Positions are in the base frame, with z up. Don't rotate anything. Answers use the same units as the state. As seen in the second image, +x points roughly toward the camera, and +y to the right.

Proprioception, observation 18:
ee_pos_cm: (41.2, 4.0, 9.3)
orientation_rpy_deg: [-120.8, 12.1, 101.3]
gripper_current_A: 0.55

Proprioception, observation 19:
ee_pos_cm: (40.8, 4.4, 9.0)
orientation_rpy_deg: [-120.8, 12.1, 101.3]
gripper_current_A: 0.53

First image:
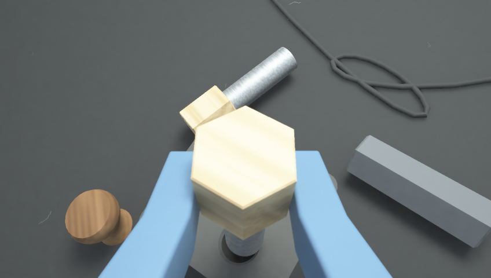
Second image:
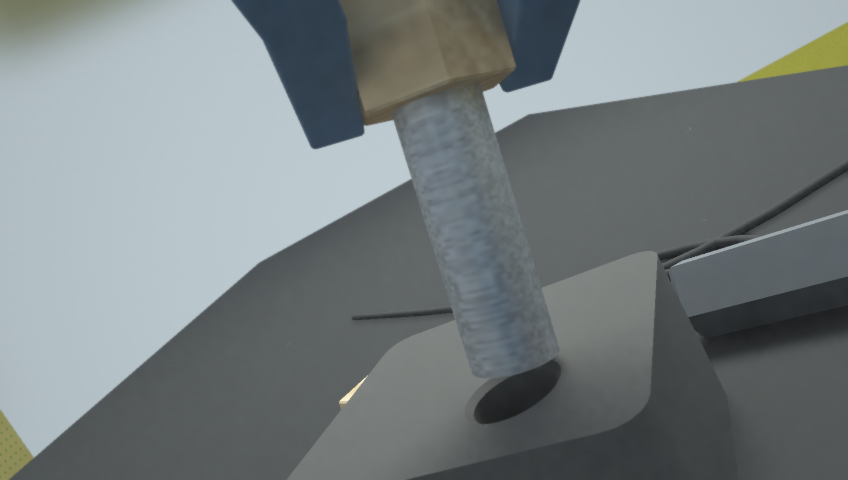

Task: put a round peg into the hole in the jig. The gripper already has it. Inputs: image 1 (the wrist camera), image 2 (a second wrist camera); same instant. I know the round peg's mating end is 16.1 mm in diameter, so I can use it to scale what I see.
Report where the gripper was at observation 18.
(41.2, 4.0, 9.3)
